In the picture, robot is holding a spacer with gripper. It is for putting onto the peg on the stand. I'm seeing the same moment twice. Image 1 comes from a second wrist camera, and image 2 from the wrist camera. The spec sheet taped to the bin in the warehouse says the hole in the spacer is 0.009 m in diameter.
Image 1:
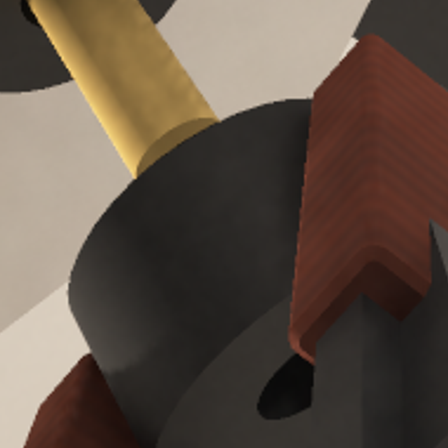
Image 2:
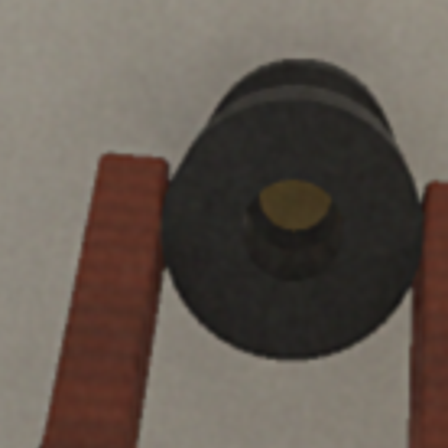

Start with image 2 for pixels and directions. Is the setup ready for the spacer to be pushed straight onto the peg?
Yes. It's lined up and straight, so push it straight on.
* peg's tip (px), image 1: (181, 154)
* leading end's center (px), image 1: (221, 219)
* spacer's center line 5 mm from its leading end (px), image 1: (256, 274)
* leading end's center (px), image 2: (294, 204)
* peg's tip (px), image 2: (295, 193)
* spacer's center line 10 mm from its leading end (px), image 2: (293, 224)
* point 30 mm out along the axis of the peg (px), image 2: (290, 253)
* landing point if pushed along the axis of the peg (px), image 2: (295, 194)
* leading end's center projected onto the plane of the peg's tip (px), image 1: (180, 155)
